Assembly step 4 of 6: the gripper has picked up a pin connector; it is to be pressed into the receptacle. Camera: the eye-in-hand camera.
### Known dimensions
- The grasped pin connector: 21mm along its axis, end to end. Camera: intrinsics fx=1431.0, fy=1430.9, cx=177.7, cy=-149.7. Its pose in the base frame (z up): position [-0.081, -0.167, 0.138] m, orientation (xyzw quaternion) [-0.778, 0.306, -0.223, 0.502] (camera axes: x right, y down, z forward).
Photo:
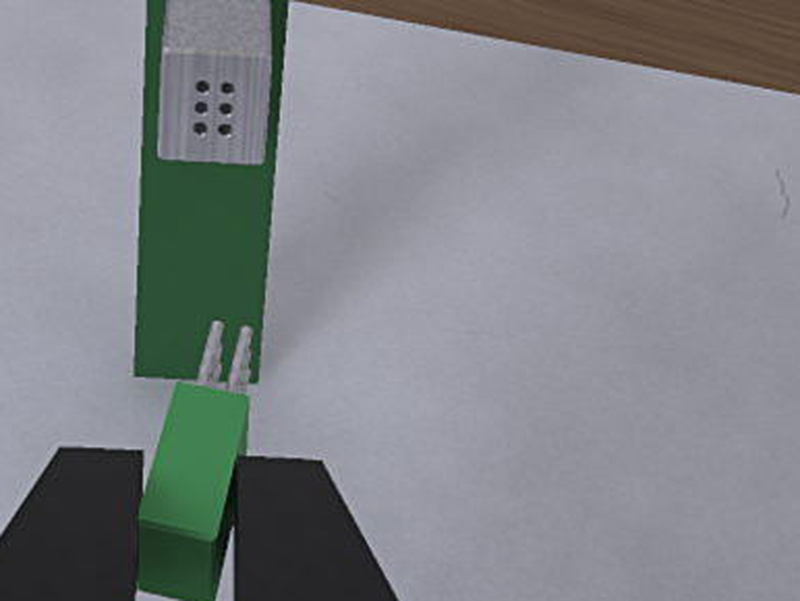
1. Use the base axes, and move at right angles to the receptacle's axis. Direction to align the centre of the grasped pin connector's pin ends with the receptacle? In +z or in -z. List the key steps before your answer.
Move right ≈ -2.1 mm, along [0.68, -0.73, 0.04]
Move away from the camera ≈ -5.8 mm, along [0.02, -0.03, -1.00]
z: -2.1 × 0.04 + -5.8 × -1.0 = 5.7 mm
Answer: +z
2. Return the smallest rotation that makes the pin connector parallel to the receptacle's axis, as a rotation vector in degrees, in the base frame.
[-5, 5, 11]
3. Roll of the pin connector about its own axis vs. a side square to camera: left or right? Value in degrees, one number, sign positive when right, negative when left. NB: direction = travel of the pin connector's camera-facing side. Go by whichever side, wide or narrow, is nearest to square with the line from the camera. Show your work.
Across its tip, its midline runs from (213, 344) to (249, 351)
Square to the camera, that would run from (213, 342) to (249, 353)
So it's rolled about 8° left
Answer: -8
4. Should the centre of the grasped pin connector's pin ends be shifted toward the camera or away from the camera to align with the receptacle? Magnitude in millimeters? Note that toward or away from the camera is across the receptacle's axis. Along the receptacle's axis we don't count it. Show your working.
Tip at (231, 348), receptacle at (213, 109)
Gap along the axis ≈ 28.1 mm
Pushed straight in, it lands at (233, 156)
Its miss has a component of 46.8 px away from the camera
Scale that way ≈ 8.07 px/mm
Offset = 46.8 / 8.07 = 5.8 mm
Answer: Toward, 5.8 mm
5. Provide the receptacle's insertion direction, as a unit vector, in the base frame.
[0.73, 0.69, 0.00]
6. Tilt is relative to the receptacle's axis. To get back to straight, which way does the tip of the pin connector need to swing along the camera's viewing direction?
Away from the camera
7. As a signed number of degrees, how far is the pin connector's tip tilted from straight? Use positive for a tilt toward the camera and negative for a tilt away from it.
+7°
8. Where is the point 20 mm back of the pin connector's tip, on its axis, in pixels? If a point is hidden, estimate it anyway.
(177, 555)
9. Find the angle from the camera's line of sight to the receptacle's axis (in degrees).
34 deg
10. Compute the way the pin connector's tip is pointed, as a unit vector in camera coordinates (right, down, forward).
[0.23, -0.49, 0.84]
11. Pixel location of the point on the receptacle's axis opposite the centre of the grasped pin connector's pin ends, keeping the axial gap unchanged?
(207, 294)
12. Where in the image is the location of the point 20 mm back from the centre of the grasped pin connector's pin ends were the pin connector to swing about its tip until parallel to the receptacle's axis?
(229, 541)
